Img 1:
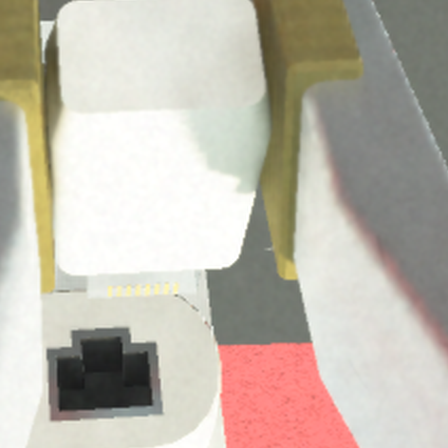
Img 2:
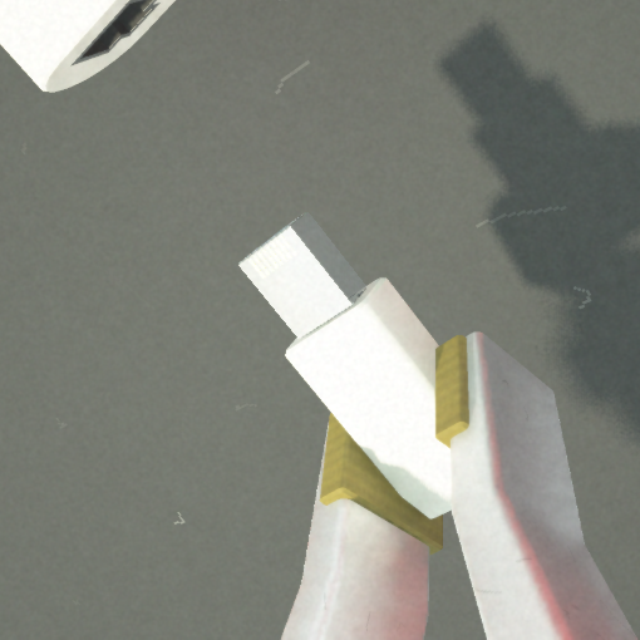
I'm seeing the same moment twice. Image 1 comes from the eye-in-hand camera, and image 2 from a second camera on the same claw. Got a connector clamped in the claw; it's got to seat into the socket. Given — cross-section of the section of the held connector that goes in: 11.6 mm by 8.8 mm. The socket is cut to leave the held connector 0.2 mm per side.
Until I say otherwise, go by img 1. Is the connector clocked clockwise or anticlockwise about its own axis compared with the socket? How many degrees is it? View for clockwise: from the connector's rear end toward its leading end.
0°
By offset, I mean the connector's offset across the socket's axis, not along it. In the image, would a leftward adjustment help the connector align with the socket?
Yes
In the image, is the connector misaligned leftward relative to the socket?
No
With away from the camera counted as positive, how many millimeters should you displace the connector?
-1.9 mm
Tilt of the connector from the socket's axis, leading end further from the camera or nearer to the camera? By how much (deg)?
2° further
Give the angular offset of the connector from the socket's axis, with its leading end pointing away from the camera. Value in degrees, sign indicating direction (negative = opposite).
2
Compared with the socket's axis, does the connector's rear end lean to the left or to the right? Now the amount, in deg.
1° right
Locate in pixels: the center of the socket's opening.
(104, 381)
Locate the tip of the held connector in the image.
(139, 266)
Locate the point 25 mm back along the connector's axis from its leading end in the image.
(147, 179)
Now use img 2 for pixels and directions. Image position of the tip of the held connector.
(272, 237)
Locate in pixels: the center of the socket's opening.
(118, 27)
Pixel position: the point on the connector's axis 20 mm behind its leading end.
(353, 338)
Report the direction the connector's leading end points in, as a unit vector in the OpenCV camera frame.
[-0.59, -0.78, -0.20]
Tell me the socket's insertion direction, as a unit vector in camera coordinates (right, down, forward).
[-0.62, -0.75, -0.22]
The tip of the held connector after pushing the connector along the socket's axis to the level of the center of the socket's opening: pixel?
(106, 45)
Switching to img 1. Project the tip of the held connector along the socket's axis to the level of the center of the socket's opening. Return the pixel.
(138, 366)
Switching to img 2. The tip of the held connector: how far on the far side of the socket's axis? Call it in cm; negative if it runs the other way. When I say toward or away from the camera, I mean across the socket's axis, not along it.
0.38
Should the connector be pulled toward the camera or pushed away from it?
pulled
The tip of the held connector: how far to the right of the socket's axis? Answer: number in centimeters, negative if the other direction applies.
-0.29
